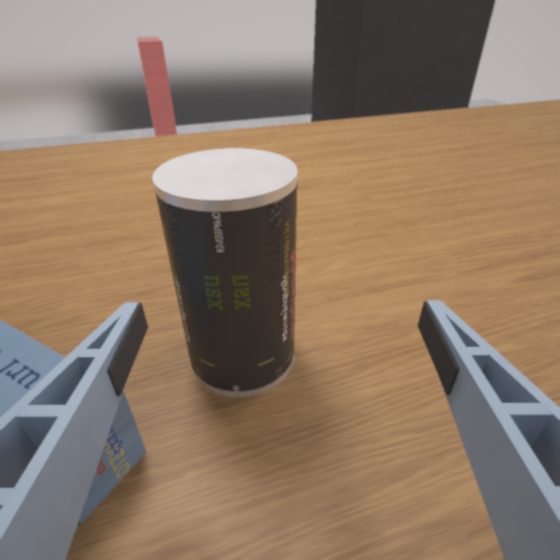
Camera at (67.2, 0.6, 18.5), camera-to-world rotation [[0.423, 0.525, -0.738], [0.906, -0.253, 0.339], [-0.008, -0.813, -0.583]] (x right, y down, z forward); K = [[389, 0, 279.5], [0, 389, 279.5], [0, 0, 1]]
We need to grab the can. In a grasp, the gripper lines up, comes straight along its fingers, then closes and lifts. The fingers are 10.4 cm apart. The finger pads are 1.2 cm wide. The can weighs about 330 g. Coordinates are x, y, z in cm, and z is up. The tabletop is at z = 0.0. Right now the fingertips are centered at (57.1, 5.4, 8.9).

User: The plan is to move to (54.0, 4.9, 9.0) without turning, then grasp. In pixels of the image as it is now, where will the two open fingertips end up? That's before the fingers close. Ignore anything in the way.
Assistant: (121, 273) and (362, 272)

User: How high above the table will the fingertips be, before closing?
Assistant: 9.0 cm

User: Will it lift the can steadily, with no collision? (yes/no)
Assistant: no
